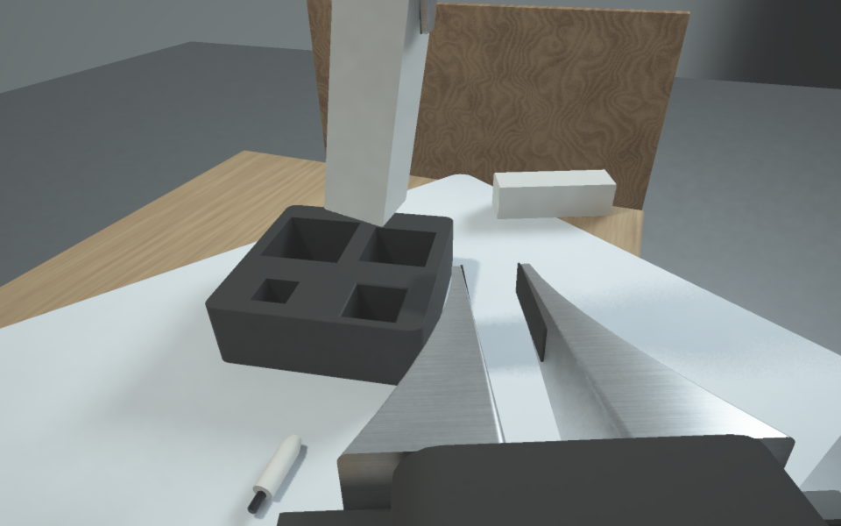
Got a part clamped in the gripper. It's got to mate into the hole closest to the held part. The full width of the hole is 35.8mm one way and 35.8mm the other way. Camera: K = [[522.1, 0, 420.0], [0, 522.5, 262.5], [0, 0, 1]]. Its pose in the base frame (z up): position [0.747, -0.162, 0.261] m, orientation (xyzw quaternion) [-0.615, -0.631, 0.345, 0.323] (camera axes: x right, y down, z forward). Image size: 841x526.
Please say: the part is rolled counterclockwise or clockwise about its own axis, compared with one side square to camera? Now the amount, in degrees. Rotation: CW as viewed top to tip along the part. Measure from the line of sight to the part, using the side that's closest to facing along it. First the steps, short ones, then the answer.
Across its tip, its midline runs from (340, 197) to (392, 213)
Square to the camera, that would run from (337, 202) to (395, 208)
So it's rolled about 22° clockwise
Answer: 22° clockwise
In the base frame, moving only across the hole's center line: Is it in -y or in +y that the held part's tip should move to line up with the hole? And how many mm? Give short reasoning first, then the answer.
Move right ≈ 0.5 mm, along [-0.16, 0.99, 0.00]
Move away from the camera ≈ 2.7 mm, along [-0.99, -0.16, 0.00]
y: 0.5 × 0.99 + 2.7 × -0.16 = 0.1 mm
Answer: 0.1 mm +y
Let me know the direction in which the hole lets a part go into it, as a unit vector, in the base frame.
[0.00, 0.00, -1.00]
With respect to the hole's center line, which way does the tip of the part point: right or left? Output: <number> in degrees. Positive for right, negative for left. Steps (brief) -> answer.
Tip at (366, 205)
50 mm back along its center line: (373, 122)
If it were straight, that would be at (359, 120)
The difference has a component of 14.4 px right
At about 1.91 px/mm, that's 14.4 / 1.91 = 7.5 mm
Its top leans asin(7.5 / 50) = 9° that way, so its tip points left
Answer: -9
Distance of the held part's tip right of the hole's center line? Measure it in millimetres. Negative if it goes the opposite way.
-0.5
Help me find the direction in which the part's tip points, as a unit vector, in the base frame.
[-0.02, -0.16, -0.99]
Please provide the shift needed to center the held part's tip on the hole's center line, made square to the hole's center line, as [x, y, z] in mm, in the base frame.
[-2.7, 0.0, 0.0]
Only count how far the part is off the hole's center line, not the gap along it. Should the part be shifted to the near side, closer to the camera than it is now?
No
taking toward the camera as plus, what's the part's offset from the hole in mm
+2.7 mm
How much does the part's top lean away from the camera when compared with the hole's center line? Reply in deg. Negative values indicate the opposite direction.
-3
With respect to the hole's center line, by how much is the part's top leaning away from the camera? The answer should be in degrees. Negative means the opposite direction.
-3
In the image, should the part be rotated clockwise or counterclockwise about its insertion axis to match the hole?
counterclockwise
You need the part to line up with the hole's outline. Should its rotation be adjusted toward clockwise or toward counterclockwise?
It should be adjusted toward counterclockwise.
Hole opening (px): (375, 301)
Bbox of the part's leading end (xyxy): [326, 186, 403, 226]
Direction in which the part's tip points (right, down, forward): [-0.14, 0.81, 0.57]
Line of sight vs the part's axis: 60°
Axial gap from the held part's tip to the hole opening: 72.1 mm
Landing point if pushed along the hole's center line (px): (374, 304)
